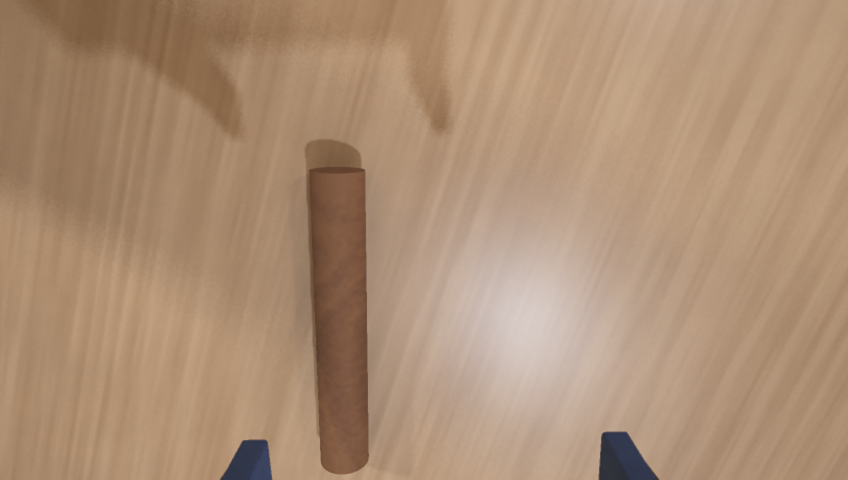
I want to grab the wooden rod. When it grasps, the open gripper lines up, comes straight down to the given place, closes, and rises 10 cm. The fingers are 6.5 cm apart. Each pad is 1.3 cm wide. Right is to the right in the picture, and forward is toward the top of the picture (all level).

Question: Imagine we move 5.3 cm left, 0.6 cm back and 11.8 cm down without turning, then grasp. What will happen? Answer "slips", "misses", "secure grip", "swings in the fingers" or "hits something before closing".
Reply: secure grip

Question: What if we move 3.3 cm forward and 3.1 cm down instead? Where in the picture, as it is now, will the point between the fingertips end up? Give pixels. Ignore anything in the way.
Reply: (433, 264)

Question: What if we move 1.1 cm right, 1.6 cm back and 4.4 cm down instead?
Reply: (470, 411)

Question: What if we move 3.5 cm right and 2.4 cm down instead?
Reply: (575, 401)
